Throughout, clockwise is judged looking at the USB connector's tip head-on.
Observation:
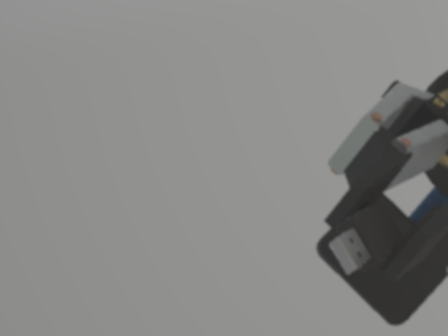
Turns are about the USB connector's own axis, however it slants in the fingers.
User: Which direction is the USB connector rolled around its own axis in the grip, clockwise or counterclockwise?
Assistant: clockwise
